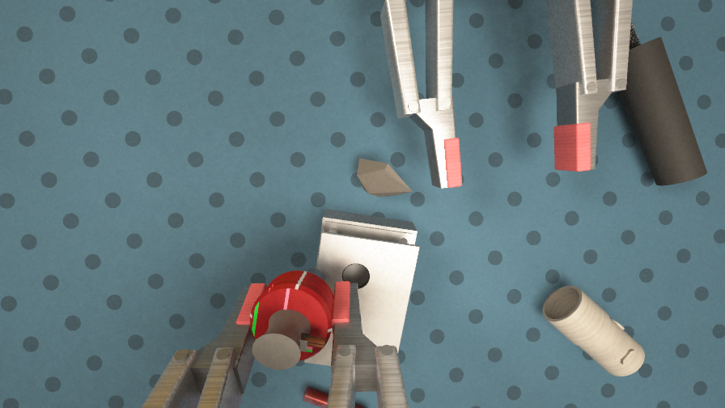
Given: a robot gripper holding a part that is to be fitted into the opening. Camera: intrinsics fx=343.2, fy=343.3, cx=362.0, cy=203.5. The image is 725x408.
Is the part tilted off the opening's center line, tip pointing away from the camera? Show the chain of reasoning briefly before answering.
Tip at (312, 279)
50 mm back along its center line: (289, 325)
If it were straight, that would be at (294, 335)
The difference has a component of 9.1 px towards the camera
At about 2.27 px/mm, that's 9.1 / 2.27 = 4.0 mm
Its back end leans asin(4.0 / 50) = 5° that way, so its tip points away from the camera
Answer: yes
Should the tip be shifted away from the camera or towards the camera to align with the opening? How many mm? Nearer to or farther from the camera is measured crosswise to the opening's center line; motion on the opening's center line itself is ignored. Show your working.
Tip at (312, 279), opening at (355, 276)
Gap along the axis ≈ 0.8 mm
Pushed straight in, it lands at (312, 279)
Its miss has a component of 9.7 px away from the camera
Scale that way ≈ 1.73 px/mm
Offset = 9.7 / 1.73 = 5.6 mm
Answer: 5.6 mm towards
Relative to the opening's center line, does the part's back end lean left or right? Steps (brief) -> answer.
Tip at (312, 279)
50 mm back along its center line: (289, 325)
If it were straight, that would be at (294, 335)
The difference has a component of 6.9 px left
At about 2.57 px/mm, that's 6.9 / 2.57 = 2.7 mm
Its back end leans asin(2.7 / 50) = 3° that way, so its tip points right
Answer: left
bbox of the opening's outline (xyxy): [343, 264, 368, 288]
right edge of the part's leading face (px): (324, 281)
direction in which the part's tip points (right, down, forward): [0.03, -0.14, 0.99]
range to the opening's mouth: 18.8 cm
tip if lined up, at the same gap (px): (355, 276)
